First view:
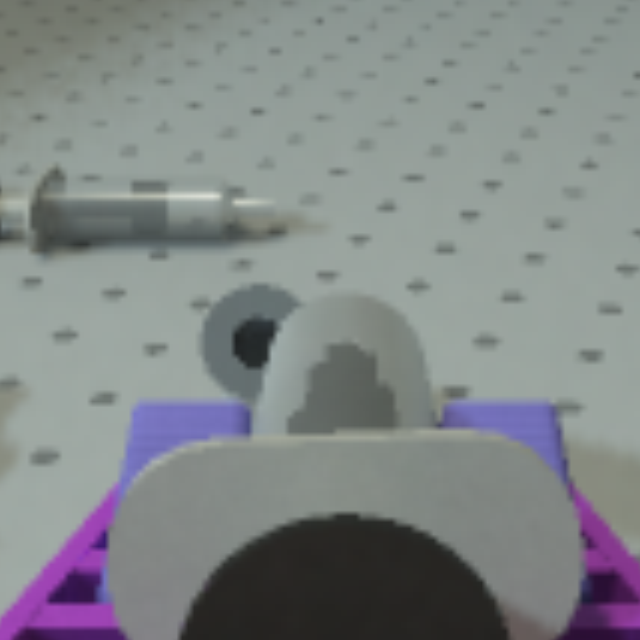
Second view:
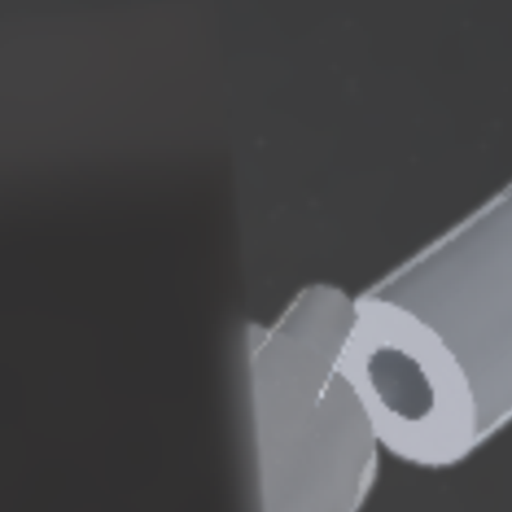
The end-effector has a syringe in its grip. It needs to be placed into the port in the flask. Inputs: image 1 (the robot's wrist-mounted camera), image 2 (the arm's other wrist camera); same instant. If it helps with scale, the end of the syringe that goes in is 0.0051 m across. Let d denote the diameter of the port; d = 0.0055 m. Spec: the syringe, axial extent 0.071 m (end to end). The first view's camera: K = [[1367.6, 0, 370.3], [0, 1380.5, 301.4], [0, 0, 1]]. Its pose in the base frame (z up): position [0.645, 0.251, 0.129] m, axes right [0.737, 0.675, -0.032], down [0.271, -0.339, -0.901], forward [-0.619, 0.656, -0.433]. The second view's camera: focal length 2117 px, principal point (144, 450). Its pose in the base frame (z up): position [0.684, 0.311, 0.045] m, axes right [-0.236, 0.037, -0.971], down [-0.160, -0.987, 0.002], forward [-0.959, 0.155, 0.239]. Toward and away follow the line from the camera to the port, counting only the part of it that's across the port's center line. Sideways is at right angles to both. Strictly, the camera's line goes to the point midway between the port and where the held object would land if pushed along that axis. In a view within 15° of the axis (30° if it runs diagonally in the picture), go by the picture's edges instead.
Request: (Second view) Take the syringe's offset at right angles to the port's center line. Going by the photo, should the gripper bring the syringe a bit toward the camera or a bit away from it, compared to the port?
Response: A bit away from the camera, 7.1 mm.
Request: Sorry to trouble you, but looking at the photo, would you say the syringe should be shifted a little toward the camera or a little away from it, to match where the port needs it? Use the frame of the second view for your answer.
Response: away
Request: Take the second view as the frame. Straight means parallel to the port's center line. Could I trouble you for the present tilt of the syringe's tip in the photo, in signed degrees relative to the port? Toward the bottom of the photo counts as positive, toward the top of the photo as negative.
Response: -15°
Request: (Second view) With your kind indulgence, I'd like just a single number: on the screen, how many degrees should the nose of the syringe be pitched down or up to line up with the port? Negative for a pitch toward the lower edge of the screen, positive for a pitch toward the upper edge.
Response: -15°
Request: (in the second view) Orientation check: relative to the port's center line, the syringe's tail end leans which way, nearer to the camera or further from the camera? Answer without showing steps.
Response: Nearer
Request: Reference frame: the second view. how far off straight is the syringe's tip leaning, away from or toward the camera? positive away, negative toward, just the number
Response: +16°
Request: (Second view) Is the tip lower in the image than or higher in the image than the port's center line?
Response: Higher
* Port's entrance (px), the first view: (258, 342)
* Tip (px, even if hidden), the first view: (346, 337)
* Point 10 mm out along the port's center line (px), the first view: (249, 330)
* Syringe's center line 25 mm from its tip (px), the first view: (346, 412)
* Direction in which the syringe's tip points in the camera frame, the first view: [-0.02, -0.23, 0.97]
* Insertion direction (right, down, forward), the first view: [0.01, 0.15, 0.99]
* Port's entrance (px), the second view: (400, 383)
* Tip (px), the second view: (326, 313)
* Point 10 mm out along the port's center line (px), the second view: (299, 460)
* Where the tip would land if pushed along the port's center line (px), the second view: (396, 263)
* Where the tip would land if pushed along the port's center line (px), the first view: (348, 345)
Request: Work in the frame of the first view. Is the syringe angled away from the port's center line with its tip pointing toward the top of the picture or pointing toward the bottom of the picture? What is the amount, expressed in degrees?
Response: Up, 22°
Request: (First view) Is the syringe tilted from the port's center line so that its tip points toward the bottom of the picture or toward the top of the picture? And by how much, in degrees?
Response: Up, 22°
